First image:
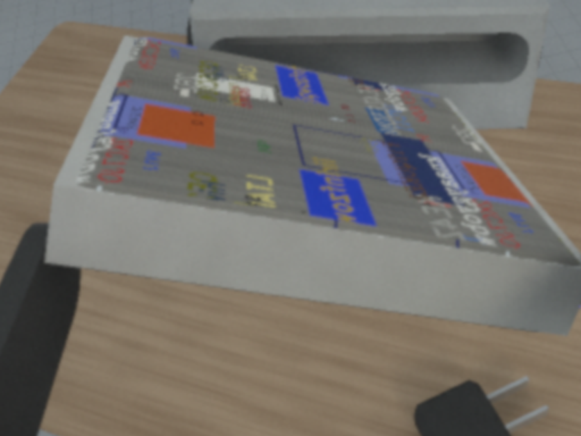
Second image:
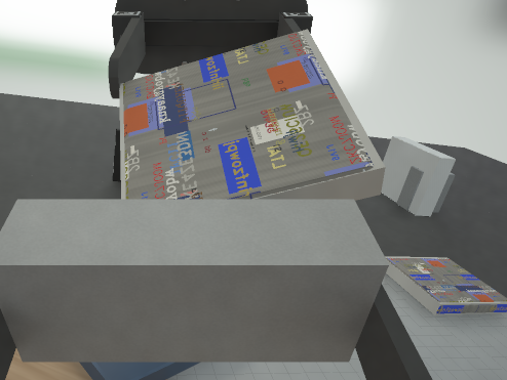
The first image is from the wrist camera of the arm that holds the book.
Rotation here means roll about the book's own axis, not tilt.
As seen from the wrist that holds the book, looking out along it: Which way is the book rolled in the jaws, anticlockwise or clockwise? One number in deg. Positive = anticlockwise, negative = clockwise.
-14
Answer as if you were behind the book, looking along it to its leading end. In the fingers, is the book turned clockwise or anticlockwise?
Clockwise
